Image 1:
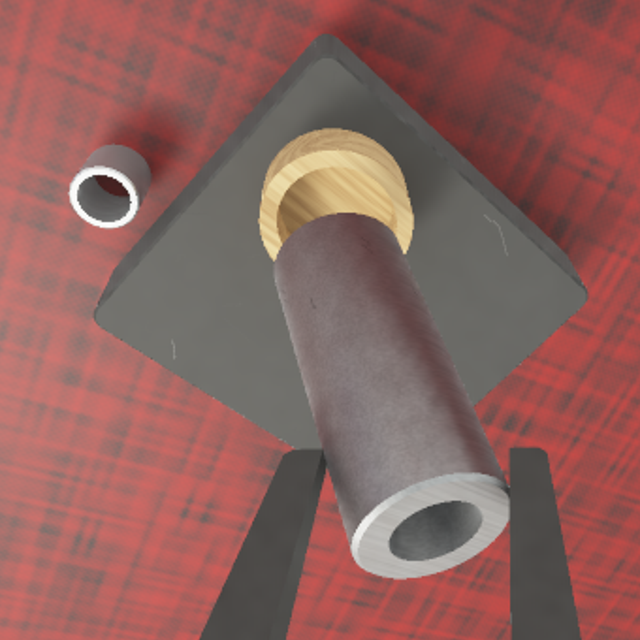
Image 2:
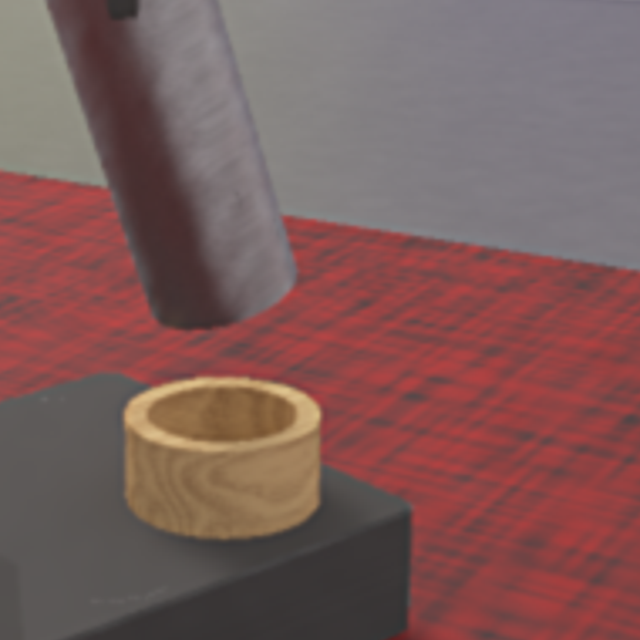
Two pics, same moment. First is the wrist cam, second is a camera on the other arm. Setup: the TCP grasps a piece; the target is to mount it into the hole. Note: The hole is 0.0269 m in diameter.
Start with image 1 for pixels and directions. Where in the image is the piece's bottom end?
[339, 265]
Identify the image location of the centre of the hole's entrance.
[337, 224]
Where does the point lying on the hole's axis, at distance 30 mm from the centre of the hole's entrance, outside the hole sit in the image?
[340, 281]
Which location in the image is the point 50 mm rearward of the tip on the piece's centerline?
[406, 450]
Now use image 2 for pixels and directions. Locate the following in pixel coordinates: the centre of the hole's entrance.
[222, 413]
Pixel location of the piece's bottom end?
[223, 289]
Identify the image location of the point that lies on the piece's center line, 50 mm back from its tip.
[139, 25]
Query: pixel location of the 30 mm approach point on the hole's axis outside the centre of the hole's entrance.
[221, 250]
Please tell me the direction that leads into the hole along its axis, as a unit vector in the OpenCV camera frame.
[0.03, 0.94, 0.34]
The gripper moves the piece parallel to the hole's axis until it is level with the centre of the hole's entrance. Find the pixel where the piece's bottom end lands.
[223, 413]
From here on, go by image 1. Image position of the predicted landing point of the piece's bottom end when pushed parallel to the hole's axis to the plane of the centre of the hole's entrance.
[337, 223]
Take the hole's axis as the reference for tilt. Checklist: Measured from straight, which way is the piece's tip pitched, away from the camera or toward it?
The tip is pitched 14° toward the camera.
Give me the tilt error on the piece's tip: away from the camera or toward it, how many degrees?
Toward the camera, 14°
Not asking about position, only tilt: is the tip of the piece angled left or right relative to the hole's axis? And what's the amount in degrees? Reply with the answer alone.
left, 11°
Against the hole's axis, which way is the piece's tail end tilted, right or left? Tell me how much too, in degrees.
right, 11°
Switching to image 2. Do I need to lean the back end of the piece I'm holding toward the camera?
No.
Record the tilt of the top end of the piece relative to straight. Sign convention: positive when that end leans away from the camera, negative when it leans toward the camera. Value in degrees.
-10°
